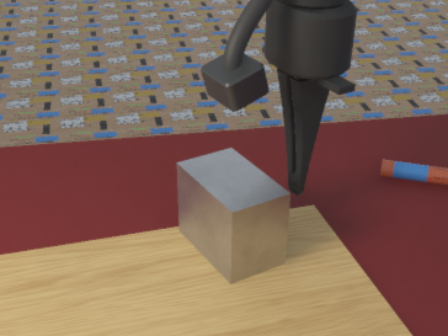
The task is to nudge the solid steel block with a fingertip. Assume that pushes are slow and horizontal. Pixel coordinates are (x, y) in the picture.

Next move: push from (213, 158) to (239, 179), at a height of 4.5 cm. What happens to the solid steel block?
It slides, and turns clockwise by about 15° (seen from above).
